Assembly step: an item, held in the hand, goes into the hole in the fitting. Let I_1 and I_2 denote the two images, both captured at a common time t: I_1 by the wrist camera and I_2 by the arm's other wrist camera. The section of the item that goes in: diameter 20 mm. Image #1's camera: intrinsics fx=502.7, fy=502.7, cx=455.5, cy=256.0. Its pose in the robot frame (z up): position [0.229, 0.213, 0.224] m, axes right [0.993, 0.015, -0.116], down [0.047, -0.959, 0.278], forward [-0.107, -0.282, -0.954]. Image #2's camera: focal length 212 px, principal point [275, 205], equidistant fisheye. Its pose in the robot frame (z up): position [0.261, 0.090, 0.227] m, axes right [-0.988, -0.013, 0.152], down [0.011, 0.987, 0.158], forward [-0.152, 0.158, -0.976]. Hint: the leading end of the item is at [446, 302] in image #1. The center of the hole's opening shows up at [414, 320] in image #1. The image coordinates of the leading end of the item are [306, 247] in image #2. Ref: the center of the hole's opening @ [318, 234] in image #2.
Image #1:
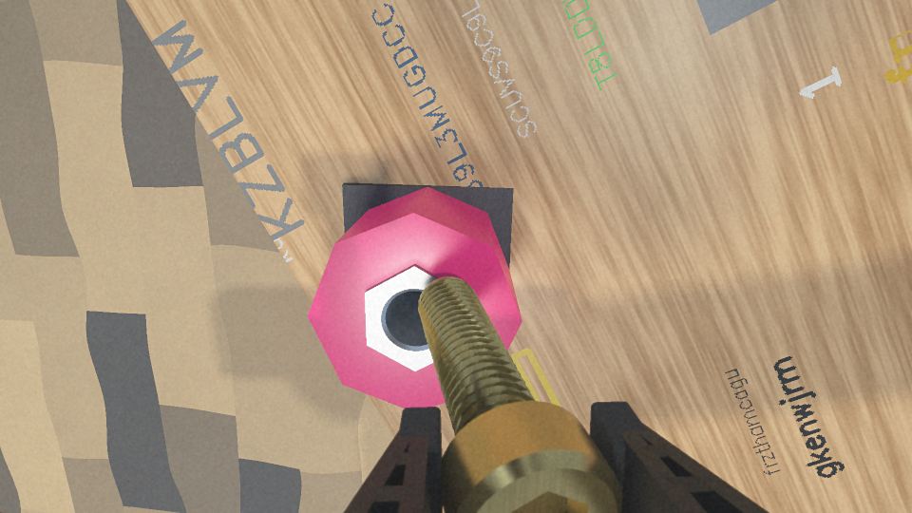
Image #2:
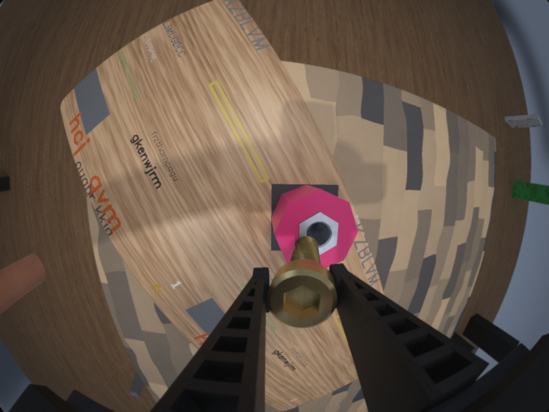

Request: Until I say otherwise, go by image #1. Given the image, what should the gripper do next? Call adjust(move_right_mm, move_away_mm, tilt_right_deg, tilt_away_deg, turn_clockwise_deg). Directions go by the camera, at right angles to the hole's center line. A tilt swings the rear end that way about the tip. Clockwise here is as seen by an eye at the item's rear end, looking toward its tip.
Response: adjust(-9.6, 10.7, -13, -2, 0)
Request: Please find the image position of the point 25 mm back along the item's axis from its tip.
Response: [462, 339]
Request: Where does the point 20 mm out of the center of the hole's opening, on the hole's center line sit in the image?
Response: [408, 346]
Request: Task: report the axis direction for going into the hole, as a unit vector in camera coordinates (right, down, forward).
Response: [0.02, -0.28, 0.96]
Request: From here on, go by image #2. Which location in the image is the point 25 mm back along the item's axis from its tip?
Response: [305, 256]
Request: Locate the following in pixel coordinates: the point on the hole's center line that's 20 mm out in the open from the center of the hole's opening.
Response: [325, 242]
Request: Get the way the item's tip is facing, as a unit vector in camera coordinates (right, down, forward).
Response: [0.16, -0.08, 0.98]
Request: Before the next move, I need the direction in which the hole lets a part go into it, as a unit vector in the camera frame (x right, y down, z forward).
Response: [-0.06, -0.16, 0.99]
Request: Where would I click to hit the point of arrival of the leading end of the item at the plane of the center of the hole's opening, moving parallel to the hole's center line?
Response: [305, 245]
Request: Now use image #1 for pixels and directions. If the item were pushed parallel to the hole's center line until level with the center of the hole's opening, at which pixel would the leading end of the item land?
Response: [447, 297]
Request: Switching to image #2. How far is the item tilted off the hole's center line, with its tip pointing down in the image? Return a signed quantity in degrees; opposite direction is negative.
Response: 4
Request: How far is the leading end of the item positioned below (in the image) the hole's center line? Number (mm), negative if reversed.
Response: 8.7
